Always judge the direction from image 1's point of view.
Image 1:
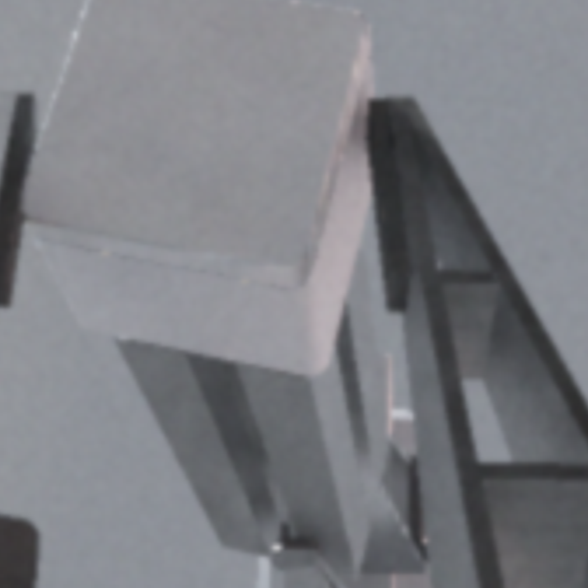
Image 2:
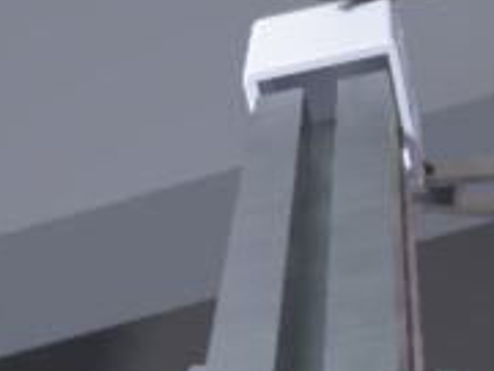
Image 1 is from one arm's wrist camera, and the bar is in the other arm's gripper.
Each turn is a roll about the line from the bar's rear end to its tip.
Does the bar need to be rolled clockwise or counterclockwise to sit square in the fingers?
counterclockwise
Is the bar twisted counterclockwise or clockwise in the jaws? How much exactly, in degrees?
14° clockwise
